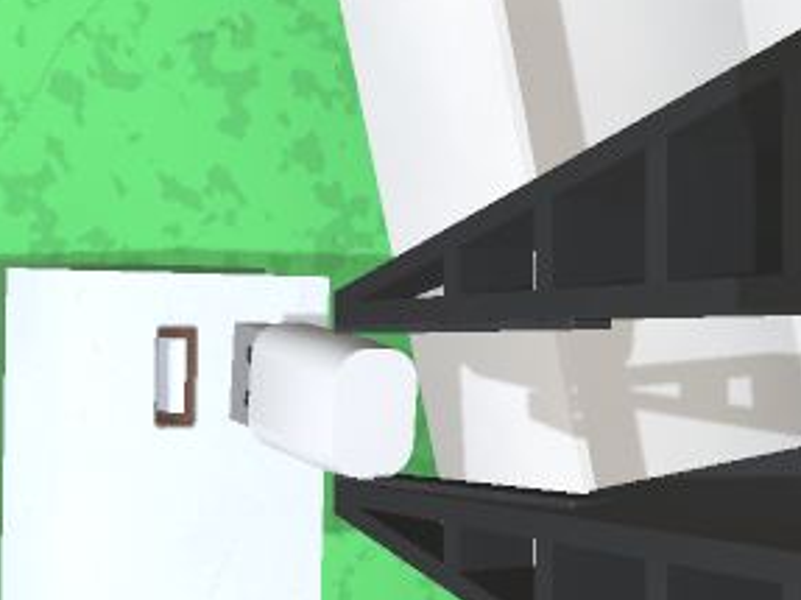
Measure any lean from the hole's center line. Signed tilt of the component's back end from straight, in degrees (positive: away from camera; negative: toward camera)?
-2°
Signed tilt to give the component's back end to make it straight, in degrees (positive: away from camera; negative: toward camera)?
+2°
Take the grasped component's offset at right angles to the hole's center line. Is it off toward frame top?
Yes
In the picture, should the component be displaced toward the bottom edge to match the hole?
Yes
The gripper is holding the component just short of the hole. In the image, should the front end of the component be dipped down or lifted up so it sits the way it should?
down
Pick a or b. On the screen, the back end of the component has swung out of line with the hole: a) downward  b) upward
a
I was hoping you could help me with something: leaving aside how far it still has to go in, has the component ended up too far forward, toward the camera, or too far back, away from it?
back
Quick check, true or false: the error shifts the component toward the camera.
False
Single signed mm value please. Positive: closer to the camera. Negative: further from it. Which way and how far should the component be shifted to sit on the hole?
3.2
